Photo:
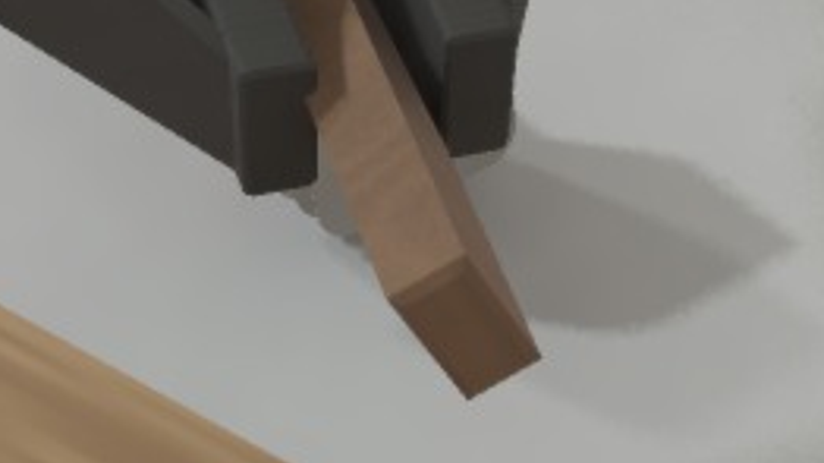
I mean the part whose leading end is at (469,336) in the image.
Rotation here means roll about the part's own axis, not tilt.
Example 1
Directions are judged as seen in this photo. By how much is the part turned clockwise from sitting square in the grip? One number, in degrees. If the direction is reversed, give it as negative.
-26.6
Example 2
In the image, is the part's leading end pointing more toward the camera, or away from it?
toward
